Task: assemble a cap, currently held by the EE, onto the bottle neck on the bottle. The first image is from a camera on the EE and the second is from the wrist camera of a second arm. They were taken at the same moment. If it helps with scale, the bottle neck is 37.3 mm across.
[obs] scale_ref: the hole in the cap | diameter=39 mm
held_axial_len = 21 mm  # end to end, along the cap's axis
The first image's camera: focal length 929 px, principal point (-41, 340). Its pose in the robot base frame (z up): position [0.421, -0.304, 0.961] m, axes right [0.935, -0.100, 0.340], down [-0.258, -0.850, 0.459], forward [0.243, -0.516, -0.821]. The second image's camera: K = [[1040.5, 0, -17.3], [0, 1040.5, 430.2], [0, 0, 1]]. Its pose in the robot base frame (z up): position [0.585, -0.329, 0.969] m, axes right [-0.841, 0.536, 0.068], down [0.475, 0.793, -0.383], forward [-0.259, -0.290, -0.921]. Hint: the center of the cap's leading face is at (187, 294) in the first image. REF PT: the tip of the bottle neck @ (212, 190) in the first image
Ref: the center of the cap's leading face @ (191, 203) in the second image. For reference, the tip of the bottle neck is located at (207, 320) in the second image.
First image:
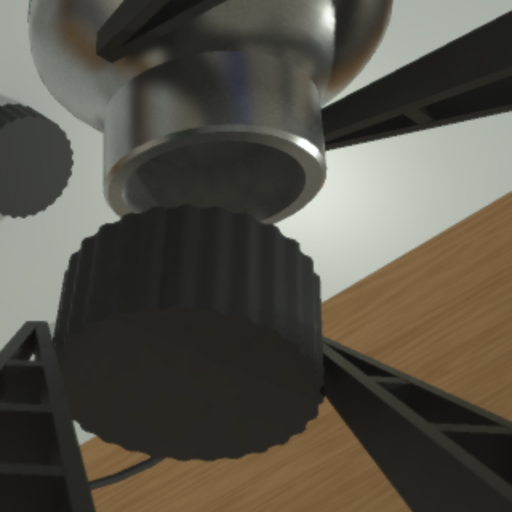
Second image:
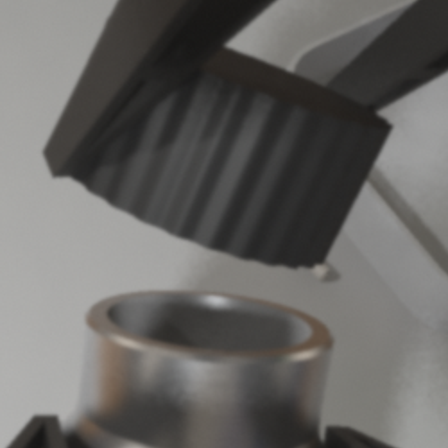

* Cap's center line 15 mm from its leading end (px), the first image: (182, 363)
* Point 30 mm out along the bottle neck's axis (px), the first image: (221, 353)
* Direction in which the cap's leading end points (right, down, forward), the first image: [0.20, -0.79, 0.58]
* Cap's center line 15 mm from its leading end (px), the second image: (232, 109)
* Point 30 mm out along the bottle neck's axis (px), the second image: (233, 115)
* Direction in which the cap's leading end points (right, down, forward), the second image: [-0.31, 0.83, 0.47]
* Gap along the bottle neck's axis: 16 mm
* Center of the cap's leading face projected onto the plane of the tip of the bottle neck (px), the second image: (180, 304)
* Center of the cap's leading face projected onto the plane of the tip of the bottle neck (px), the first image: (184, 214)
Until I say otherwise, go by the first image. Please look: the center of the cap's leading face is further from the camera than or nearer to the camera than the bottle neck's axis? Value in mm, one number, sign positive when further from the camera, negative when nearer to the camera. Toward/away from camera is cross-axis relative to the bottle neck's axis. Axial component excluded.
+8
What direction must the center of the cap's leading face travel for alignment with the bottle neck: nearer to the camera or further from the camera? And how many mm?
8 mm nearer
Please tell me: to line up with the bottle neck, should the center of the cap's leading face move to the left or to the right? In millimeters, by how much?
5 mm right
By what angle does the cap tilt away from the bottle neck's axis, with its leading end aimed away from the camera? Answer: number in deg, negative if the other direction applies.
+16.7
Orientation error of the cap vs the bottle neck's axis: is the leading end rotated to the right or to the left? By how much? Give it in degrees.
4.7 deg right
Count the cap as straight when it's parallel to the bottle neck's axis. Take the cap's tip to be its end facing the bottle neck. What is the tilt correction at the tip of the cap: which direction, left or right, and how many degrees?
Left, 4.7°
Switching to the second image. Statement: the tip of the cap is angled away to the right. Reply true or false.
false
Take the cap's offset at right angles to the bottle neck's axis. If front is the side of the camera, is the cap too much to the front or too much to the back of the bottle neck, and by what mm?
Too much to the back, 8 mm.
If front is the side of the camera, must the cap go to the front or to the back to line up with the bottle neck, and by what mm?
To the front, 8 mm.
